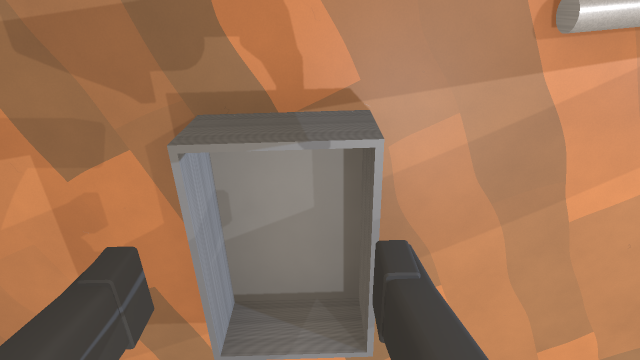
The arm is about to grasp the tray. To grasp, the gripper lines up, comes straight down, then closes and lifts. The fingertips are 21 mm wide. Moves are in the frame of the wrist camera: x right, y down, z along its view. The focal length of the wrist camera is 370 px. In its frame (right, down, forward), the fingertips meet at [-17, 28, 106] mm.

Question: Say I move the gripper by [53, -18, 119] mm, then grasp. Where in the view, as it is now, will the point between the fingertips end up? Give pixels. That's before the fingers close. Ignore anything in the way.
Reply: [378, 195]

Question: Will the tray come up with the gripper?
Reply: Yes.
